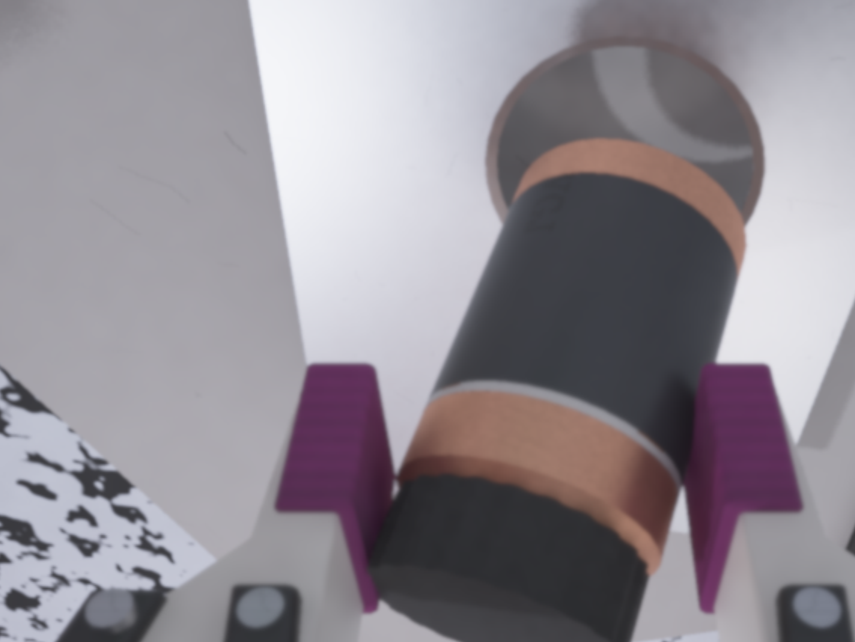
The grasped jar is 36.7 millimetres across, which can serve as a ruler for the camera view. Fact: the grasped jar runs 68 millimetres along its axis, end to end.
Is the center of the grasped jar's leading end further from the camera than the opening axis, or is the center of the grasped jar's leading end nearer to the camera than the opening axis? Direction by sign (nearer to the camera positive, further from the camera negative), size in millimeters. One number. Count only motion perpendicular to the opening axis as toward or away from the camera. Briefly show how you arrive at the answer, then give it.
Leading end at [632, 220], opening at [622, 177]
Gap along the axis ≈ 8.7 mm
Pushed straight in, it lands at [634, 190]
Its miss has a component of 12.8 px further from the camera
Scale that way ≈ 5.53 px/mm
Offset = 12.8 / 5.53 = 2.3 mm
Final answer: -2.3
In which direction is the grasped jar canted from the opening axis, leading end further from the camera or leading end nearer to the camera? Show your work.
If it were straight, the grasped jar would be seen about 33° from end-on
It's seen about 50° from end-on
Its rear end leans 50 - 33 = 17° further from the camera, so its leading end points nearer to the camera
Final answer: Nearer
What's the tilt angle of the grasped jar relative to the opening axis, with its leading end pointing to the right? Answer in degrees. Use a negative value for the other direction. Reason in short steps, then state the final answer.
Leading end at [632, 220]
50 mm back along its center line: [534, 500]
If it were straight, that would be at [614, 452]
The difference has a component of 78.2 px to the left
At about 7.87 px/mm, that's 78.2 / 7.87 = 9.9 mm
Its rear end leans asin(9.9 / 50) = 11° that way, so its leading end points to the right
Final answer: 11
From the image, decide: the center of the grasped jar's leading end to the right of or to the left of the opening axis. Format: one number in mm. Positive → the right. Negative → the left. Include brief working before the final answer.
Leading end at [632, 220], opening at [622, 177]
Gap along the axis ≈ 8.7 mm
Pushed straight in, it lands at [634, 190]
Its miss has a component of 13.6 px to the right
Scale that way ≈ 6.17 px/mm
Offset = 13.6 / 6.17 = 2.2 mm
Final answer: 2.2
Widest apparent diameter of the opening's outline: 257 px
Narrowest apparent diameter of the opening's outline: 231 px
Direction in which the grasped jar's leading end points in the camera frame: [0.31, -0.86, 0.42]
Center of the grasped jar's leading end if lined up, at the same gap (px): [619, 206]
